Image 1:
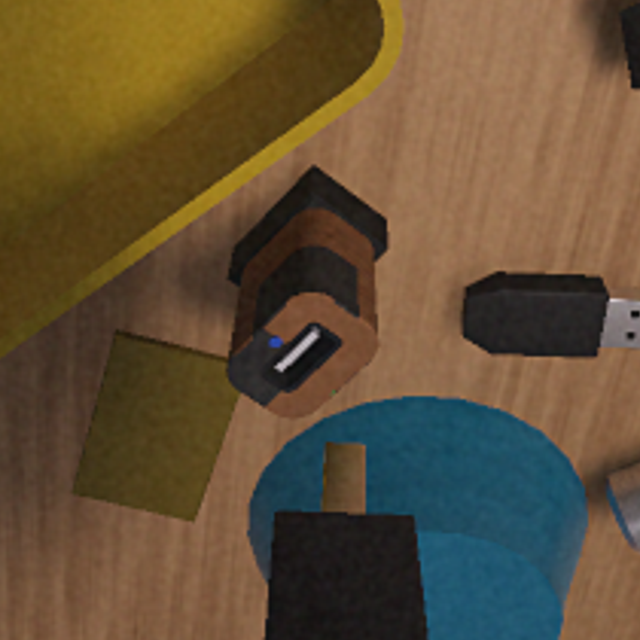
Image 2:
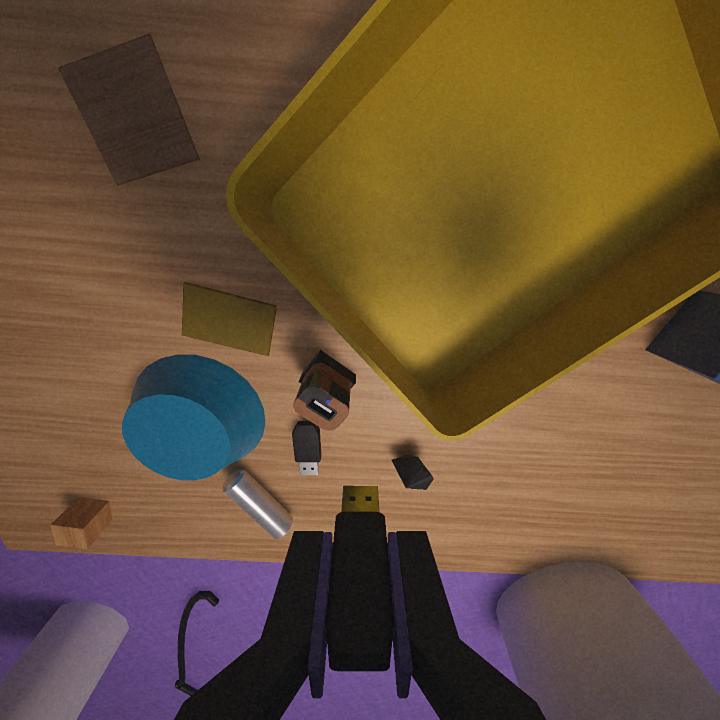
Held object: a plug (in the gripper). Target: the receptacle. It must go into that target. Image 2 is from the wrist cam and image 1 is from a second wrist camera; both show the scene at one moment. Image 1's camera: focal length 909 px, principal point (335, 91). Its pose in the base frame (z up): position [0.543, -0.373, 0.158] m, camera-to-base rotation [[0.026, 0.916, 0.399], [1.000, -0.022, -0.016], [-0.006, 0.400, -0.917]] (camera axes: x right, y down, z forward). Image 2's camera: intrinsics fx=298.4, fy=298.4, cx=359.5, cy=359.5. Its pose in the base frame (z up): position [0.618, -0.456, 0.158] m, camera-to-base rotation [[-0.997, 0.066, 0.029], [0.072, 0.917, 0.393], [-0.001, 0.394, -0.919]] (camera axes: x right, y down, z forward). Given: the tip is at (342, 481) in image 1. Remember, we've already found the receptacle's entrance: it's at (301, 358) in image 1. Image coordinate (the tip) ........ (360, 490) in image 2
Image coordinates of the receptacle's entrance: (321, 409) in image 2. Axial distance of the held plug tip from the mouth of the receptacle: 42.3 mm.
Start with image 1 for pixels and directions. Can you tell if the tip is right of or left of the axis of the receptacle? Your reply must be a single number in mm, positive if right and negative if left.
6.1
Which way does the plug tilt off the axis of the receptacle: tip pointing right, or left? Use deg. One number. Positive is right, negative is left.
1
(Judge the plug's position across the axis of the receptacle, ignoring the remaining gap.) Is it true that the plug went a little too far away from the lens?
No
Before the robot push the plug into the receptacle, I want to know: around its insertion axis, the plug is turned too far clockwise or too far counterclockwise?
Too far counterclockwise
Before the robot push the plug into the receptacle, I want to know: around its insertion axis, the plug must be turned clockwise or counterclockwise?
Clockwise
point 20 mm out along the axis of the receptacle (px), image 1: (295, 451)
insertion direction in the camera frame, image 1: [0.01, -0.40, 0.92]
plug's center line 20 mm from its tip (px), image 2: (360, 545)
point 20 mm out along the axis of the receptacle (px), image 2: (315, 435)
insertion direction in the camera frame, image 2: [0.00, -0.39, 0.92]
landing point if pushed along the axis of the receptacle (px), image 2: (360, 419)
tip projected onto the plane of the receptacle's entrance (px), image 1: (342, 266)
